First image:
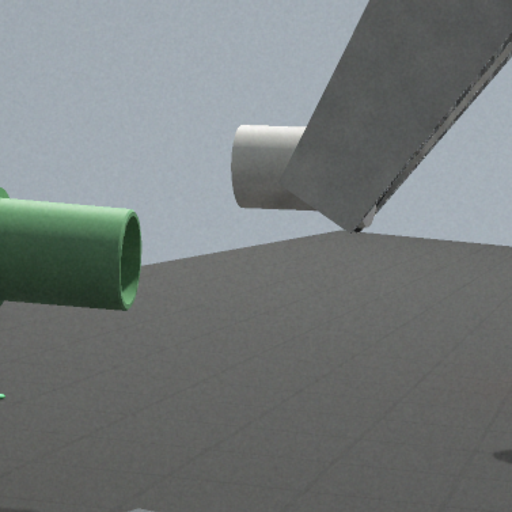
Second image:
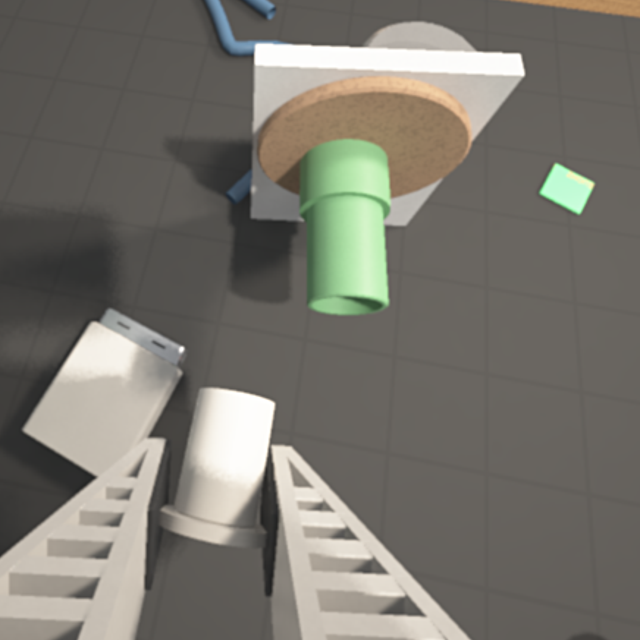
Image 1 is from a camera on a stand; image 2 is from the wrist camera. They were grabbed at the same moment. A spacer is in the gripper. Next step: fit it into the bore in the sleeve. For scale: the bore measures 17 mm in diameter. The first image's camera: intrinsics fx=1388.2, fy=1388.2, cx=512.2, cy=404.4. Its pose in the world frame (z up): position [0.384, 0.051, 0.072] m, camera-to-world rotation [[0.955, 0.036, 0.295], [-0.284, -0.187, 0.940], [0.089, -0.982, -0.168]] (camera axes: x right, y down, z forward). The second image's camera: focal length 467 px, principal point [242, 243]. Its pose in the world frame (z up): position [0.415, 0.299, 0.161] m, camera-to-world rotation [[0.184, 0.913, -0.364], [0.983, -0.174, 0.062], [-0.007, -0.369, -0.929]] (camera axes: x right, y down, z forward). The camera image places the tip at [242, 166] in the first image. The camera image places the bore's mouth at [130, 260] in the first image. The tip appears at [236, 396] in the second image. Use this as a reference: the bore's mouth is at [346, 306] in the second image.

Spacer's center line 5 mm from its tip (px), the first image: [271, 167]
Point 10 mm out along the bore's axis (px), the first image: [183, 264]
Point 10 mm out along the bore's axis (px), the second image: [347, 347]
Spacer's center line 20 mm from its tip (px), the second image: [214, 517]
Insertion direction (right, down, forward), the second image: [0.06, -0.93, 0.37]
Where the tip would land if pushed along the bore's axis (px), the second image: [244, 275]
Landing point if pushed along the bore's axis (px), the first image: [103, 154]
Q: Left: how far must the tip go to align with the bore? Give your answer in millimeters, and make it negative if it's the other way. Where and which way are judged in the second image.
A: -22.9
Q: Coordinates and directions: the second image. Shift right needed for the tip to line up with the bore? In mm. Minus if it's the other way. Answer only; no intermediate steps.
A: 22.9
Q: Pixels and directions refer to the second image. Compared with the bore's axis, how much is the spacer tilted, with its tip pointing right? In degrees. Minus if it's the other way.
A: 7
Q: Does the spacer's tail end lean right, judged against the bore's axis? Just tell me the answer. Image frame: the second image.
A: No
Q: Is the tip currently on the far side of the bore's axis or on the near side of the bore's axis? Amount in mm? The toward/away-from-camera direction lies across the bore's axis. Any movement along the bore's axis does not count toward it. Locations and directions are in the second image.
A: Near side, 22.6 mm
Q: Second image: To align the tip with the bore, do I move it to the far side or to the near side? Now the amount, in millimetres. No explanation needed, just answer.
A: Far side, 22.6 mm
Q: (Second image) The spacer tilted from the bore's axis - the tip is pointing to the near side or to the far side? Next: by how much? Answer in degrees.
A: Far side, 4 deg
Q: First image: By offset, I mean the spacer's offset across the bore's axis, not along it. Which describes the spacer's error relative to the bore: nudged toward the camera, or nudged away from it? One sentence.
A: It's nudged toward the camera.
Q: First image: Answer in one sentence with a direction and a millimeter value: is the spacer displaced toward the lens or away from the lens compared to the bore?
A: It is displaced 26.2 mm toward the lens.
